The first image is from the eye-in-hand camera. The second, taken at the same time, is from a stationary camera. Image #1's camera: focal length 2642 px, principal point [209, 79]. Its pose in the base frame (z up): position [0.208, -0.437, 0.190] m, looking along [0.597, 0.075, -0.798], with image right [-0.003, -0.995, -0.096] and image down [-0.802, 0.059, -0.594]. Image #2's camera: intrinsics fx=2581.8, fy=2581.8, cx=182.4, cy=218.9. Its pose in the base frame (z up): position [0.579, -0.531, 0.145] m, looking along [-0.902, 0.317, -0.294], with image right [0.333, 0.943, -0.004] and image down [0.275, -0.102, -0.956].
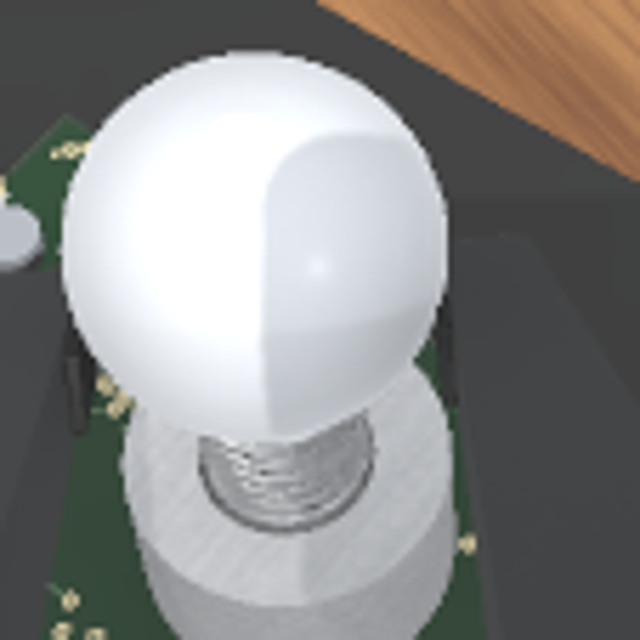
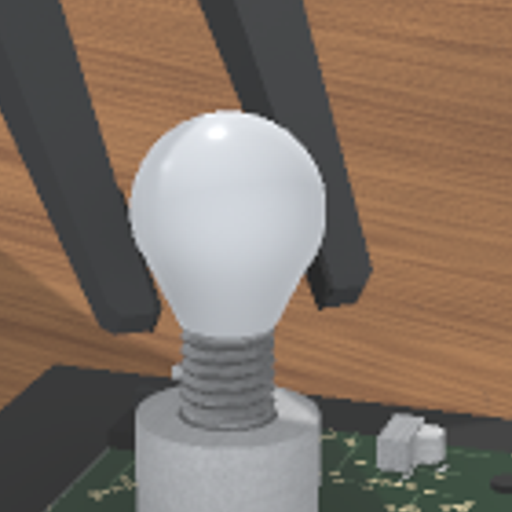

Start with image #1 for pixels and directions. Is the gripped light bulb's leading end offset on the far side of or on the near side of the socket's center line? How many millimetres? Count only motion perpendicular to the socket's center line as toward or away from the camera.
0 mm
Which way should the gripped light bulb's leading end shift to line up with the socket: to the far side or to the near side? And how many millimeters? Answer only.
0 mm
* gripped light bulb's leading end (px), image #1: [285, 453]
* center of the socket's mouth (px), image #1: [286, 454]
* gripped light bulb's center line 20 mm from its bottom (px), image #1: [262, 301]
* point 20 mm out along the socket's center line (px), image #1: [263, 302]
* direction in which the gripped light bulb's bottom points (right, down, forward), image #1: [0.10, 0.60, 0.80]
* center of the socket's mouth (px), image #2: [227, 413]
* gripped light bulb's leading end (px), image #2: [227, 412]
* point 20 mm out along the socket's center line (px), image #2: [227, 260]
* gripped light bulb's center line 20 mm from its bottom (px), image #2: [228, 259]
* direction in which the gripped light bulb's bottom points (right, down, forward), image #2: [0.00, 0.96, 0.29]
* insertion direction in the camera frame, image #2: [0.00, 0.96, 0.29]
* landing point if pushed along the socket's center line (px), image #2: [227, 413]
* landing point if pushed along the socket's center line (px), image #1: [286, 454]
